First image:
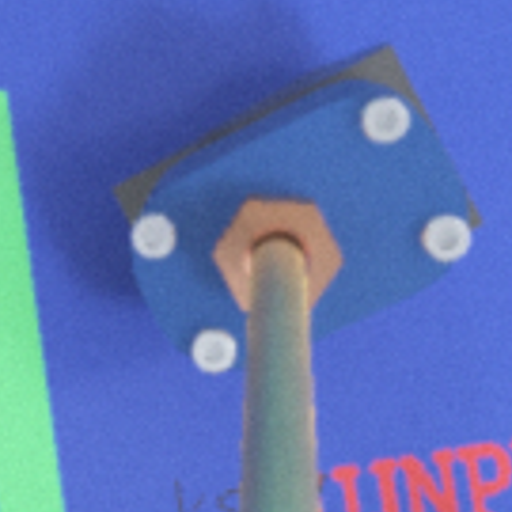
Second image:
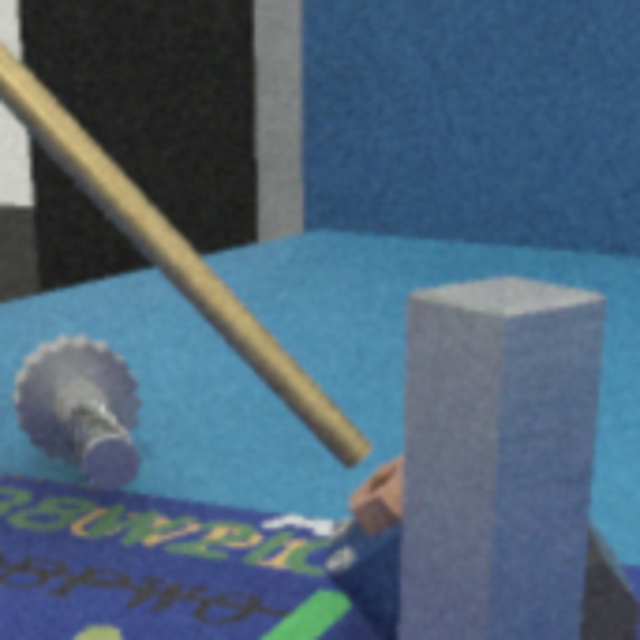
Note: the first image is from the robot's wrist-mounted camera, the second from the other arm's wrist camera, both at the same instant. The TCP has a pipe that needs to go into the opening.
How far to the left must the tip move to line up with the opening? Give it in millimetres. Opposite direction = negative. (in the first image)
0
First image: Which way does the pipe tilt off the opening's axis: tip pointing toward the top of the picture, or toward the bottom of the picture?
Up
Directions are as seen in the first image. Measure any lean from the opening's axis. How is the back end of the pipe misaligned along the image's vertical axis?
Tilted down
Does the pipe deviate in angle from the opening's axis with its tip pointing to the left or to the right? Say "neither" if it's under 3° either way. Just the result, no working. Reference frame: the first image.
neither
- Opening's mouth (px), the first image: (277, 258)
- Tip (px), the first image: (277, 266)
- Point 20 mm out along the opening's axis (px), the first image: (277, 285)
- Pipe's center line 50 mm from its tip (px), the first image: (278, 396)
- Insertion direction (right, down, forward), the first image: [0.16, -0.14, 0.98]
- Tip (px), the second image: (358, 456)
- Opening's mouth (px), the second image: (378, 481)
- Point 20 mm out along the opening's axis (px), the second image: (317, 406)
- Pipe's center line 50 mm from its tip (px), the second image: (187, 272)
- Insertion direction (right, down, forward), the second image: [0.62, 0.72, 0.31]
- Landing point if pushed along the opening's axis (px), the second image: (378, 481)
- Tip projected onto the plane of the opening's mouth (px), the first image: (277, 257)
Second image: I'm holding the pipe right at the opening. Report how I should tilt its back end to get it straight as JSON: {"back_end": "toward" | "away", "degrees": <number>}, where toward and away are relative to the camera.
{"back_end": "away", "degrees": 5}
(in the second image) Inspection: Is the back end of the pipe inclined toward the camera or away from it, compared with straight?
The back end is inclined 5° toward the camera.
